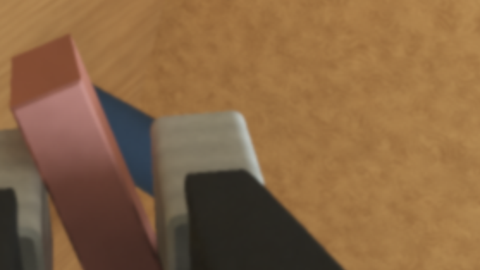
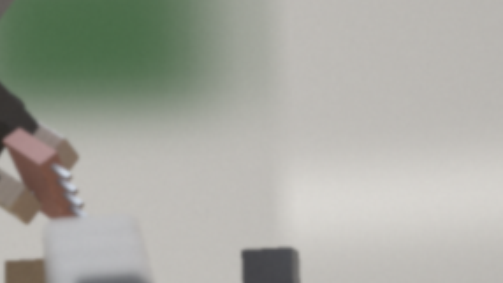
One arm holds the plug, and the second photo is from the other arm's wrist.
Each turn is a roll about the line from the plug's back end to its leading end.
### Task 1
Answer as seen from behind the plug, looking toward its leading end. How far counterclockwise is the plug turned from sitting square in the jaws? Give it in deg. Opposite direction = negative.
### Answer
18
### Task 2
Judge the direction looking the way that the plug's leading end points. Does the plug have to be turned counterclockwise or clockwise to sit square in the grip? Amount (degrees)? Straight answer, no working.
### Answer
clockwise, 18°
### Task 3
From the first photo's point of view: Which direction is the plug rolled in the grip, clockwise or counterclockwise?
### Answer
counterclockwise
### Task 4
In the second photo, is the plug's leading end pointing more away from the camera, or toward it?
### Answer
toward
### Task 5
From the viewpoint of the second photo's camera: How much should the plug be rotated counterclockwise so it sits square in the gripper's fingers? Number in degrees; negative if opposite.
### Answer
18
